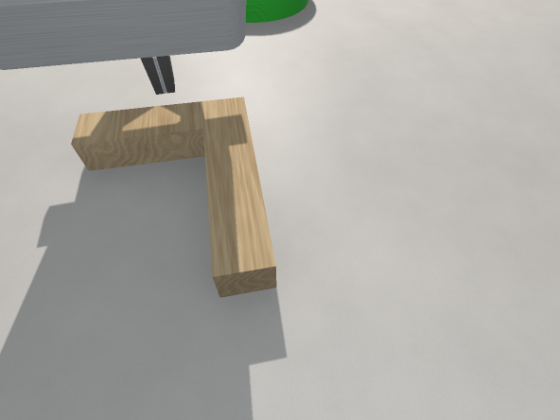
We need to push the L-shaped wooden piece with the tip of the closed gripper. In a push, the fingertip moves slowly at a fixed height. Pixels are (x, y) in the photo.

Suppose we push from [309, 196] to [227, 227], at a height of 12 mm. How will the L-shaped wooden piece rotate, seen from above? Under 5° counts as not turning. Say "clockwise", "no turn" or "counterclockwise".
clockwise

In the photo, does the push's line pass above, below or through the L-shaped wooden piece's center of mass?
Below it
